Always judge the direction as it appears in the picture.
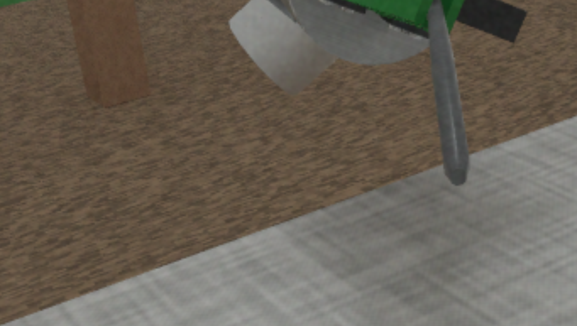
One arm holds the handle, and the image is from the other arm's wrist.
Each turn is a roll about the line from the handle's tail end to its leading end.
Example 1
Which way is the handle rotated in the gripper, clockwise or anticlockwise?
Anticlockwise

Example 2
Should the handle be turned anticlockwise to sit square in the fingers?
No
